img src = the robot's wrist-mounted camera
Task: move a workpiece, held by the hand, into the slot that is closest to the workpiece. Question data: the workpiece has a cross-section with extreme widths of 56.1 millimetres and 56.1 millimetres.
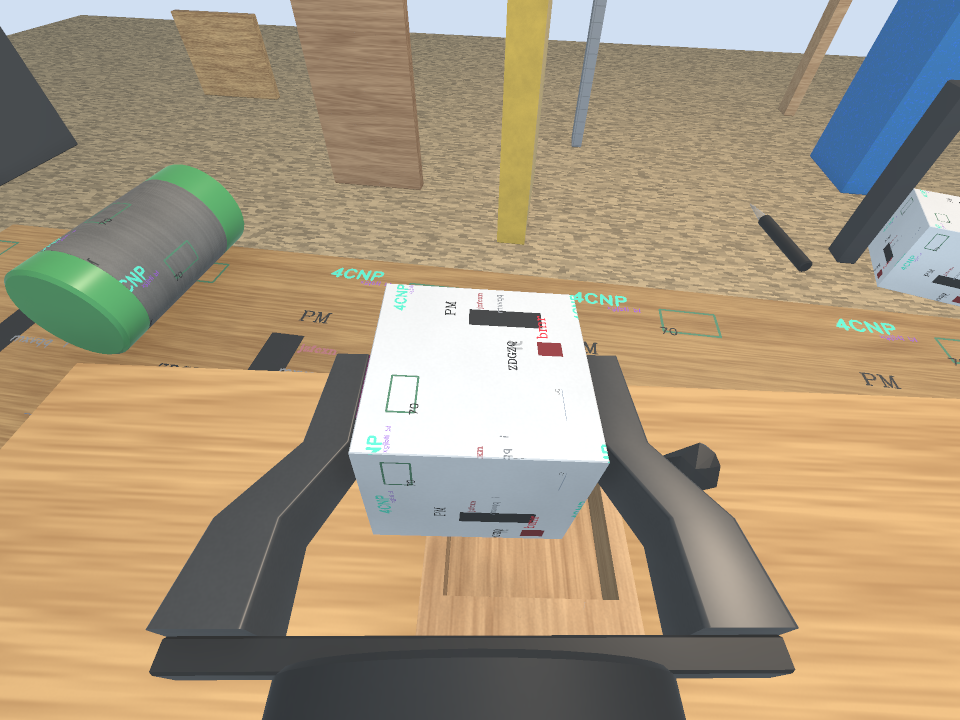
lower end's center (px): (470, 453)
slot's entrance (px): (526, 511)
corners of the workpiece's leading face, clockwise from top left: (397, 384), (543, 391), (561, 539), (373, 534)
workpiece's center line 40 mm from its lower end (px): (478, 379)
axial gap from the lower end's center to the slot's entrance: 26.3 mm
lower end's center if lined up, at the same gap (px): (534, 478)
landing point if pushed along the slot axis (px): (470, 487)
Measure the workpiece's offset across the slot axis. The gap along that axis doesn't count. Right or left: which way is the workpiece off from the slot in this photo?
It's off to the left.
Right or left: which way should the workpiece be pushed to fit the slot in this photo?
It should be pushed to the right.
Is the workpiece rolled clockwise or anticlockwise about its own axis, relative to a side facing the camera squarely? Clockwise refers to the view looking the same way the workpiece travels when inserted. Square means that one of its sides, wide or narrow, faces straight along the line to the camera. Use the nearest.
anticlockwise
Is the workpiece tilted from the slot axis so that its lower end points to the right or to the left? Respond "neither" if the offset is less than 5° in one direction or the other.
neither
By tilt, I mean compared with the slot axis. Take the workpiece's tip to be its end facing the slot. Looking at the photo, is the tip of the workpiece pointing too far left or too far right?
It's pointing too far left.
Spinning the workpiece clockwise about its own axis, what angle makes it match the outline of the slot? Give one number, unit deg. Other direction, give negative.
1
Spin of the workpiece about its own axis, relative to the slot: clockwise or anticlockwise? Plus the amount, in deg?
anticlockwise, 1°
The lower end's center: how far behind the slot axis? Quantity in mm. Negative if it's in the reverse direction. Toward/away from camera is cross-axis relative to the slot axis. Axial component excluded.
6.8
